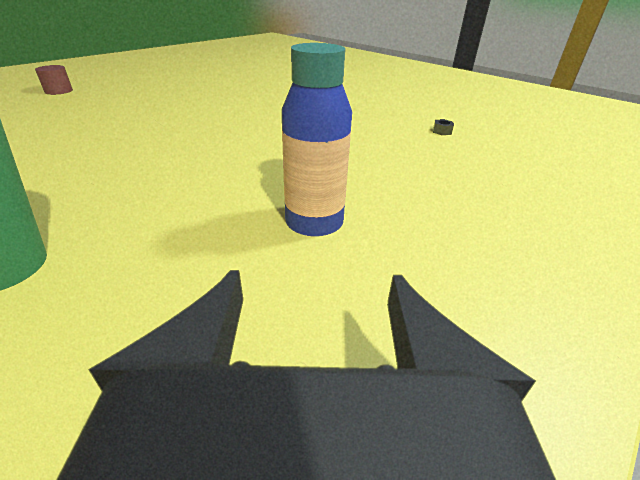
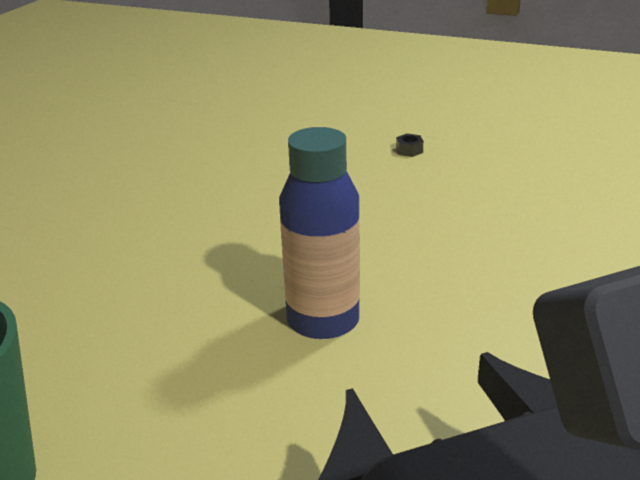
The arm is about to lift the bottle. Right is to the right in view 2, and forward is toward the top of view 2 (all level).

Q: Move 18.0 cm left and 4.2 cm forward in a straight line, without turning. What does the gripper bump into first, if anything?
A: The cup
